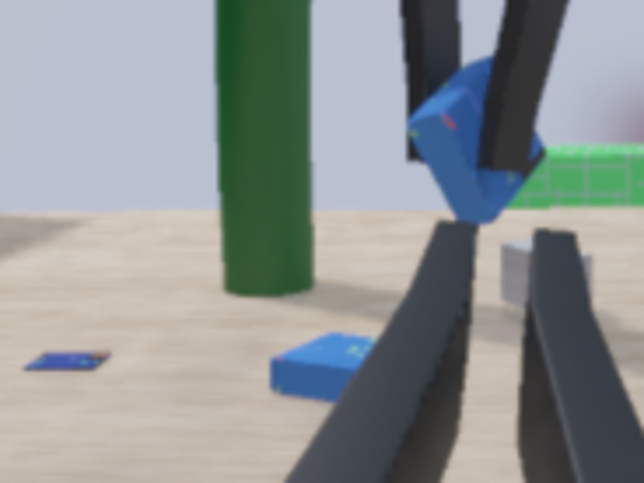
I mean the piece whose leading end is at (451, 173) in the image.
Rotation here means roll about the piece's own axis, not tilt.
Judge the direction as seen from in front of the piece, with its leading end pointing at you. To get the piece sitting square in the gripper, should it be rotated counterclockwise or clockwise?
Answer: Clockwise
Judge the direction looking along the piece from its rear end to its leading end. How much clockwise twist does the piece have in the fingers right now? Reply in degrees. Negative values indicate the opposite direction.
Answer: 15
